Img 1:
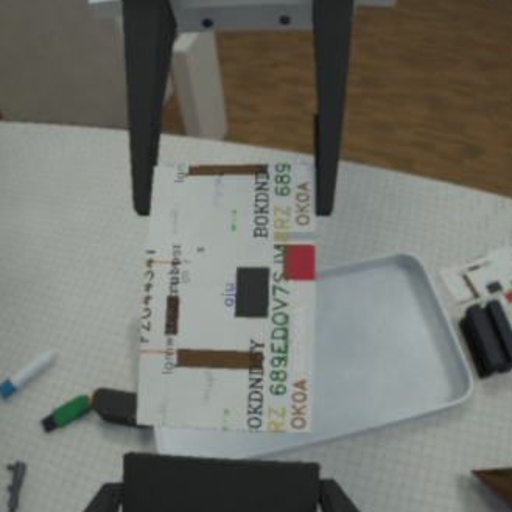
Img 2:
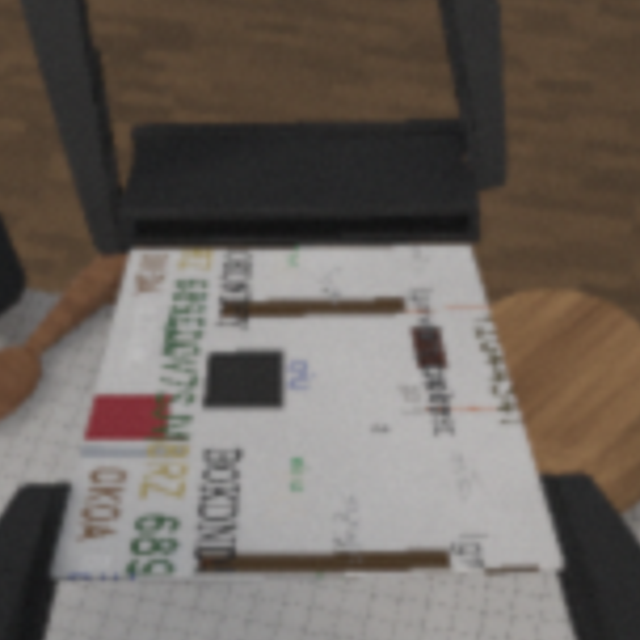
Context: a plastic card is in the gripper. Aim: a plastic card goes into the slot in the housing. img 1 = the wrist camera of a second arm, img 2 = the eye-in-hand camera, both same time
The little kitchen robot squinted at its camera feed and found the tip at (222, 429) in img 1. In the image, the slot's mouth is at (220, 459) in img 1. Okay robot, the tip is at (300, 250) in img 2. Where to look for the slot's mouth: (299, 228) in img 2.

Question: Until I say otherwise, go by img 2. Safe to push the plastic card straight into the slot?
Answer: Yes. It's lined up and straight, so push it straight in.
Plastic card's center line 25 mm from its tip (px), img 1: (225, 348)
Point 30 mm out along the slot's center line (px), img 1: (225, 361)
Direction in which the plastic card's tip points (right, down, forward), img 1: [-0.04, 0.99, -0.15]
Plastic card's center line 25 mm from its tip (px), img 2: (301, 321)
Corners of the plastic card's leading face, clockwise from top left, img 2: (139, 250), (460, 244), (460, 249), (140, 255)
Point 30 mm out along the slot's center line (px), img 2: (301, 308)
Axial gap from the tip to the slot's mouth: 9.1 mm
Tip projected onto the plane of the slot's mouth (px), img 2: (299, 228)
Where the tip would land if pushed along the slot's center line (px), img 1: (220, 459)
